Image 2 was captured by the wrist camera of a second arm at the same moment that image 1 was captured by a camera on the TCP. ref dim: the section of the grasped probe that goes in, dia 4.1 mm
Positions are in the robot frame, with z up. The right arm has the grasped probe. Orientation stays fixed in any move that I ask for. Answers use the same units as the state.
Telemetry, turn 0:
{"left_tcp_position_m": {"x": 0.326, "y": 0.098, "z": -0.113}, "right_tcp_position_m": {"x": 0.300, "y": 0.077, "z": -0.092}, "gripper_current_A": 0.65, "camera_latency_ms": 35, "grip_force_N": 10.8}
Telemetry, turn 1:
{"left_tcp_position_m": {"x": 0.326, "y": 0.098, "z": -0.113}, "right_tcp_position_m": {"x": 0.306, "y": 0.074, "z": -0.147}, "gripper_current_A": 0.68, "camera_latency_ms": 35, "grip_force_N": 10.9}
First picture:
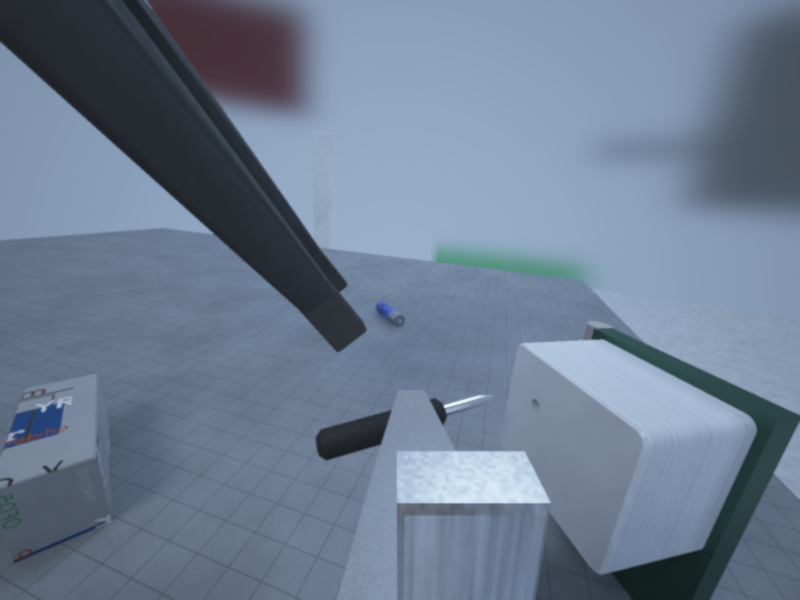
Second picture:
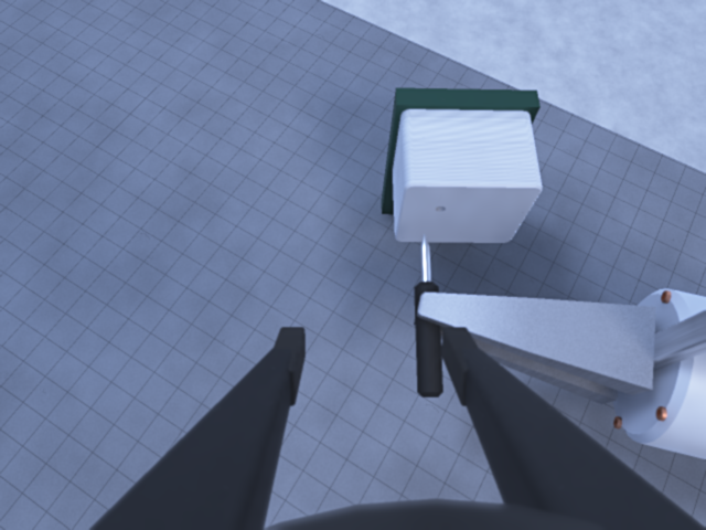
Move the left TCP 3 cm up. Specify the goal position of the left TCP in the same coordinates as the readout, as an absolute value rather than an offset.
{"x": 0.326, "y": 0.098, "z": -0.083}
